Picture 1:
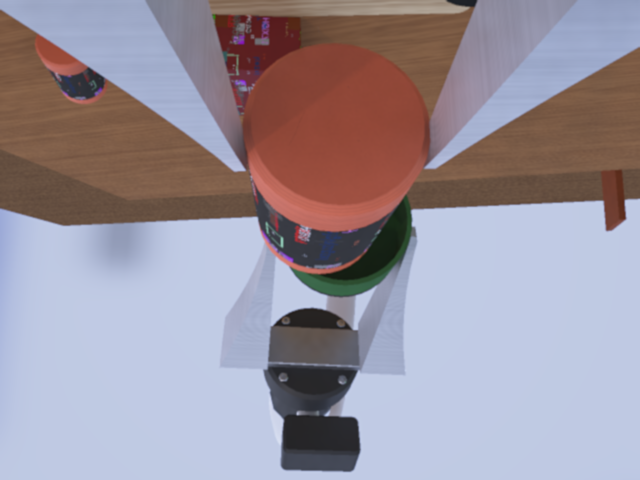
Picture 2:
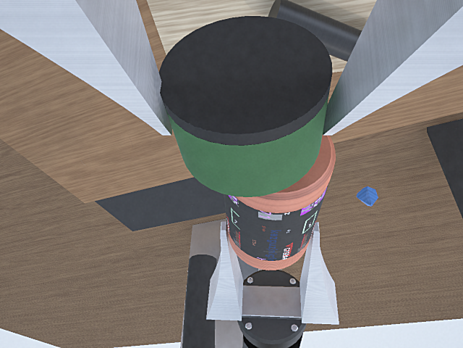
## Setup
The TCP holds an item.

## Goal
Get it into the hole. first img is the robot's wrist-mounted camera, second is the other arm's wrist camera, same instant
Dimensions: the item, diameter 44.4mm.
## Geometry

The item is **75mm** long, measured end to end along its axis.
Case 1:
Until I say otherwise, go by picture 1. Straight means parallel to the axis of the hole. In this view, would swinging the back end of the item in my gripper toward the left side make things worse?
No

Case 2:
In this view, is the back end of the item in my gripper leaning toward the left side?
No

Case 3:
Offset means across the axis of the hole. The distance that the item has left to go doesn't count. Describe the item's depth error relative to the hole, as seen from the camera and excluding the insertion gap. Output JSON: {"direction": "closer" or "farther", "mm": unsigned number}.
{"direction": "closer", "mm": 2.0}

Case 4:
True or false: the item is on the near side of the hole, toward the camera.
True

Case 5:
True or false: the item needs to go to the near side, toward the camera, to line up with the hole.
False

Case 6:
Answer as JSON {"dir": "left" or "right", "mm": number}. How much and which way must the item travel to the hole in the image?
{"dir": "right", "mm": 10.2}

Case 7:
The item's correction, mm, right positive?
10.2 mm

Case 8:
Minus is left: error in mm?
-10.2 mm
